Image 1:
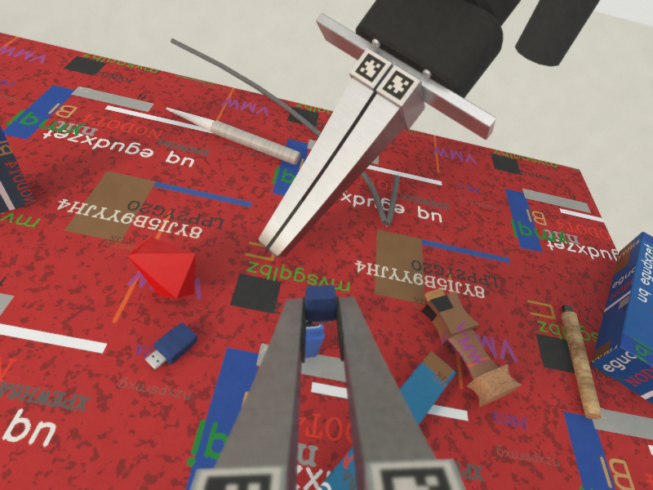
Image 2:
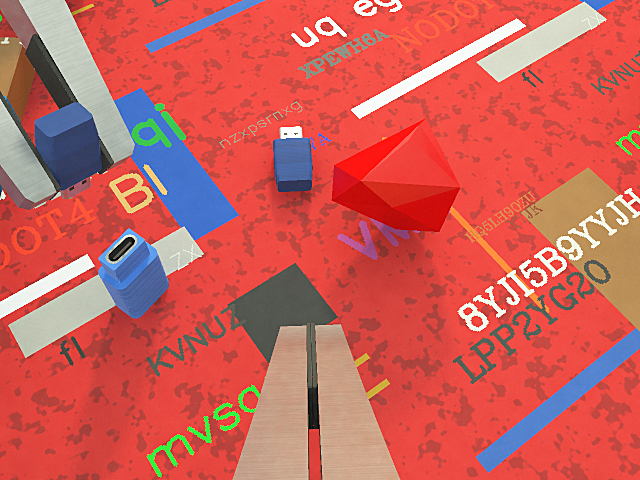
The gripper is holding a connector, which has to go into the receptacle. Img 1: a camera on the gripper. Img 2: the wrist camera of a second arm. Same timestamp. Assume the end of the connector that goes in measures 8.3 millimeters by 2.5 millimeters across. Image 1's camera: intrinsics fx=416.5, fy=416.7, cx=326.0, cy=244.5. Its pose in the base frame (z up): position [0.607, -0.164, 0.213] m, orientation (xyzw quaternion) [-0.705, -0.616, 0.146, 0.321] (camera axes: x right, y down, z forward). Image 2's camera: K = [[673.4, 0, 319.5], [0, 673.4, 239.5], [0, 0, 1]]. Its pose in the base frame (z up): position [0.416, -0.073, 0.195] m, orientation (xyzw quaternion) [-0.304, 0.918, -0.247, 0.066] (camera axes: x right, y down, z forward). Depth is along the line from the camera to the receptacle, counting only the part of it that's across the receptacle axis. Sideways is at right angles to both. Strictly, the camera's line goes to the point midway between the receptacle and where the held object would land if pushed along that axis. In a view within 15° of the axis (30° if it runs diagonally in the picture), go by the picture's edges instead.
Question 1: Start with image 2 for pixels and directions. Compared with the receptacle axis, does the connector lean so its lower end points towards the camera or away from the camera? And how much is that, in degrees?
3 deg towards
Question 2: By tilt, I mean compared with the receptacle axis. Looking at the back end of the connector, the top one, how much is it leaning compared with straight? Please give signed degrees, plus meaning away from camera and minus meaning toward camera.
+3°
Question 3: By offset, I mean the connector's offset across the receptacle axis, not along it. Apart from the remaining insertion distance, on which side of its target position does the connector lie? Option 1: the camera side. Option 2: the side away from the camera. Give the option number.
2
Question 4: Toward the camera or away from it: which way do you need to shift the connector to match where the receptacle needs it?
Toward
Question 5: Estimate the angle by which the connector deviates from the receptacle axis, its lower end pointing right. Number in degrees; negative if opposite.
-11
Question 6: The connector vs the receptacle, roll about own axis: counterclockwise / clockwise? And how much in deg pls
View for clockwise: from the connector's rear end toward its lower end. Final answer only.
8 deg clockwise
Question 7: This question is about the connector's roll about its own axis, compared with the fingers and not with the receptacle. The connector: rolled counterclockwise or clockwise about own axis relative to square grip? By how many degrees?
2 deg counterclockwise
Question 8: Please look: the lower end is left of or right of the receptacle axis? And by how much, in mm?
3.8 mm left
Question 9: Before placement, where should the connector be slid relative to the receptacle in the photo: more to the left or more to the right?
It should be slid more to the right.
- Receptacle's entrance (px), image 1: (311, 324)
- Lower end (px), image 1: (321, 322)
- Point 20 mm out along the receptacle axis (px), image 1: (317, 303)
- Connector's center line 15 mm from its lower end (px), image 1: (320, 304)
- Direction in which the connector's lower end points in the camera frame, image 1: [0.01, 0.64, 0.77]
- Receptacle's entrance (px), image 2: (121, 249)
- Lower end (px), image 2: (76, 191)
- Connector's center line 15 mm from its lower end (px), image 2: (69, 149)
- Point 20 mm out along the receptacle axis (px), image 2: (103, 210)
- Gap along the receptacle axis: 19.8 mm
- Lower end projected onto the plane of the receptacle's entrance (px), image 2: (96, 229)
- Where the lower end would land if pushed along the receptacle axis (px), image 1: (314, 342)
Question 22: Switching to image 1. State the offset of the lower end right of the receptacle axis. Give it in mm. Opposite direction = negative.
4.5
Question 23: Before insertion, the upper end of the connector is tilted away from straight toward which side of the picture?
Left
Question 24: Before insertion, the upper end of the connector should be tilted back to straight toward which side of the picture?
Right
